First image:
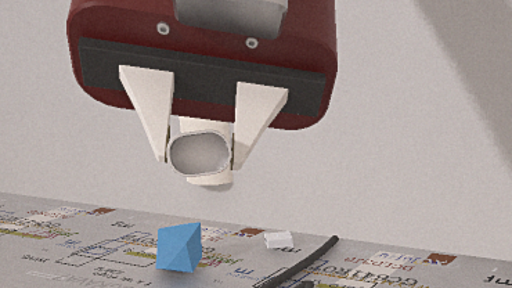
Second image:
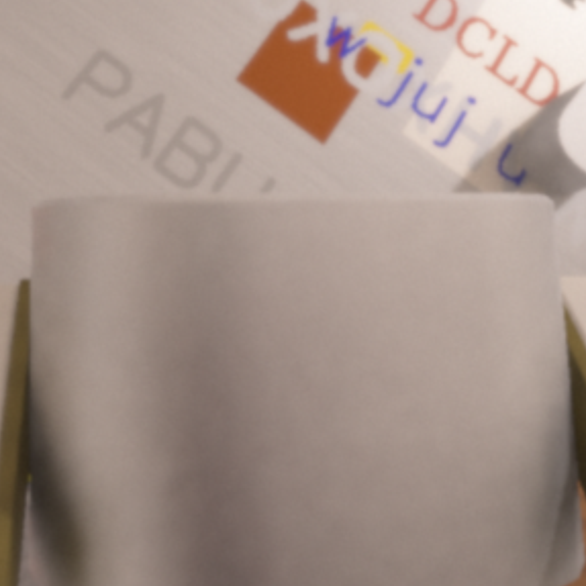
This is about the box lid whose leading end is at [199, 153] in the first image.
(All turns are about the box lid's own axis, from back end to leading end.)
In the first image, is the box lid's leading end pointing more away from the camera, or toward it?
toward
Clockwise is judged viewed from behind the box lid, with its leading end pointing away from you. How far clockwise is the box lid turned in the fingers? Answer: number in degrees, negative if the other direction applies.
15
